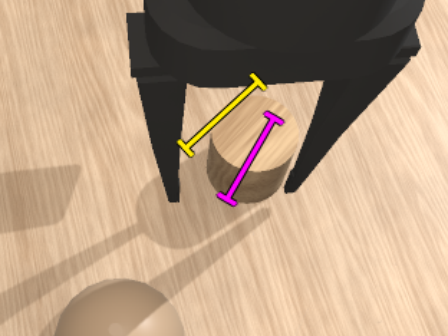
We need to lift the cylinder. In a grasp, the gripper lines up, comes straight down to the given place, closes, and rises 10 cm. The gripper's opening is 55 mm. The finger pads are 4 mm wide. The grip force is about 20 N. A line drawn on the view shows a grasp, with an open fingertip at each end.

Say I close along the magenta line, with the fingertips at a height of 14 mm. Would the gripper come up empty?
No.
